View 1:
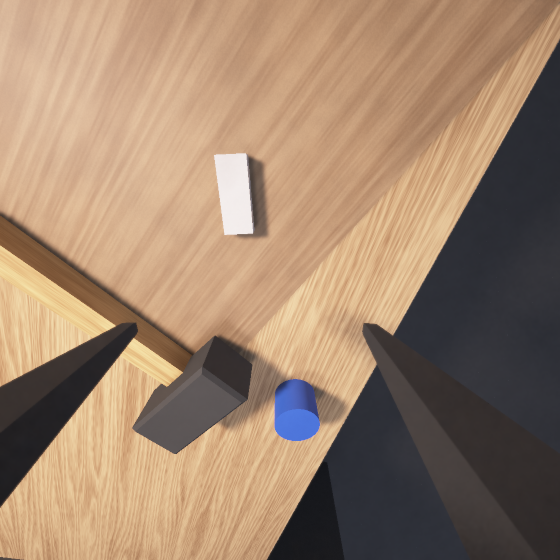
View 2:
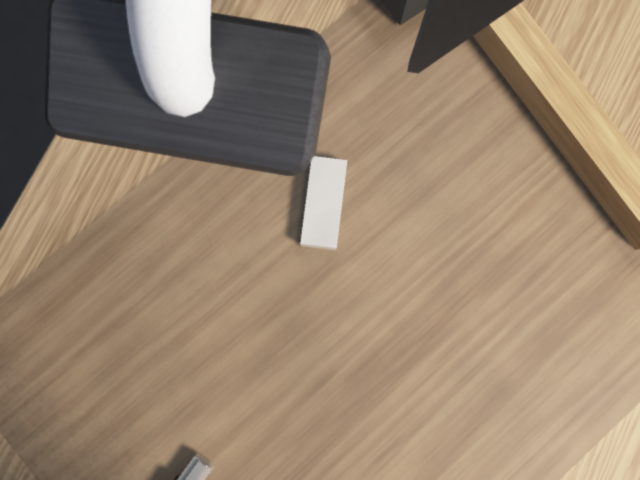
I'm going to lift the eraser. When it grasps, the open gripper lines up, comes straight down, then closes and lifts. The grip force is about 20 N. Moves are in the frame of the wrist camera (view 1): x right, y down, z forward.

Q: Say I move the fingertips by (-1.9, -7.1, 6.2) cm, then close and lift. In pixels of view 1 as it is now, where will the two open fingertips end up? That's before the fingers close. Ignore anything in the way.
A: (163, 197) and (301, 199)

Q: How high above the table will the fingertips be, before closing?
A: 1.5 cm

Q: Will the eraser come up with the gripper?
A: No.
